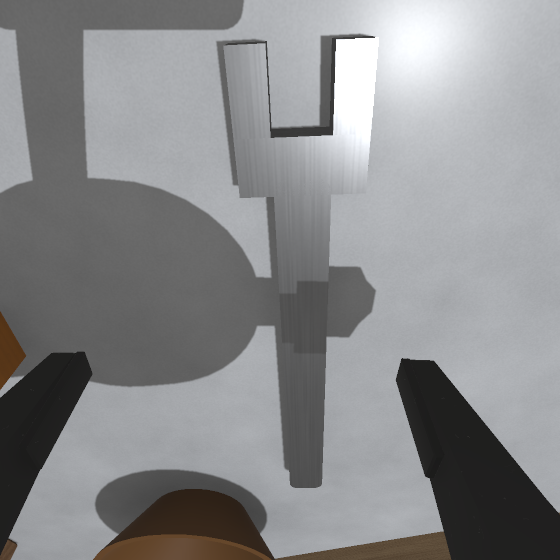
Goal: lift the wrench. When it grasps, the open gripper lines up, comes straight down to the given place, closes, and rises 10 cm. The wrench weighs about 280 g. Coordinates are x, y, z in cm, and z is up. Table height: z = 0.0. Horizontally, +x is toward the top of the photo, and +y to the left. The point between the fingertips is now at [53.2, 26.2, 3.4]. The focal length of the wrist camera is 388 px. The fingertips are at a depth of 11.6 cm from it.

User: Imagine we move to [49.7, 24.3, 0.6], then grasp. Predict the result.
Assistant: It's held firmly, and lifts cleanly.
